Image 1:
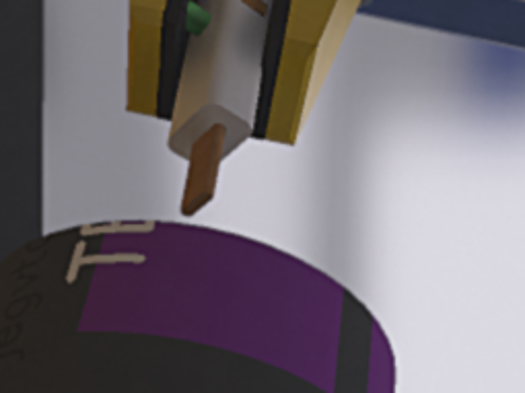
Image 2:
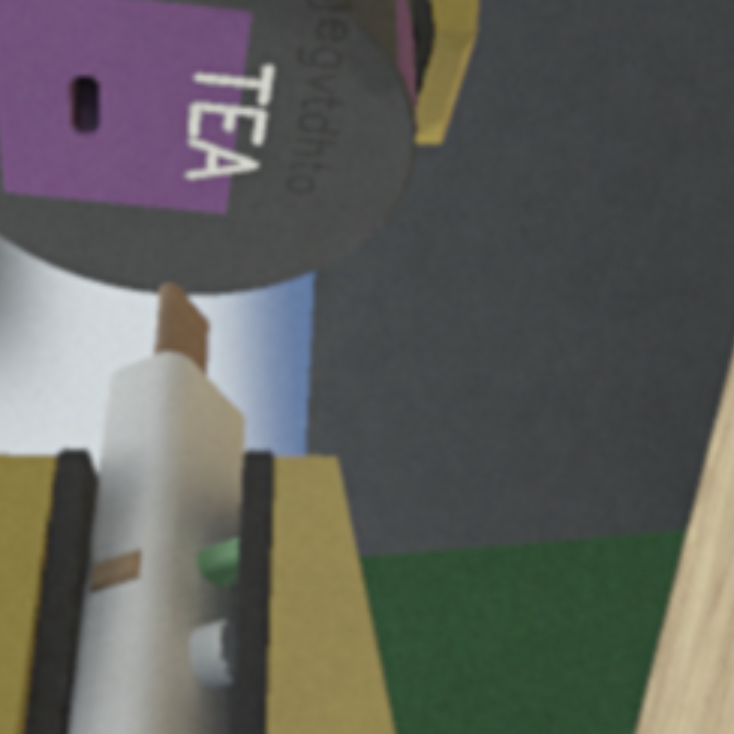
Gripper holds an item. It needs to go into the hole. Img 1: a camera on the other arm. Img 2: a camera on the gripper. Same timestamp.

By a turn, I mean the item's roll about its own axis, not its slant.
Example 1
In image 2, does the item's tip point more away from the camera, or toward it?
Away

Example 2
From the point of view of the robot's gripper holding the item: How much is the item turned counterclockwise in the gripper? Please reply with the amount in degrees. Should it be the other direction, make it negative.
29

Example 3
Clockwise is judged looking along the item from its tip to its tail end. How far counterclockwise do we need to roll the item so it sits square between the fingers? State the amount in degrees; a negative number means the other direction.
29

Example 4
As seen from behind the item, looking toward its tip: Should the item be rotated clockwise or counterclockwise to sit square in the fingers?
Clockwise
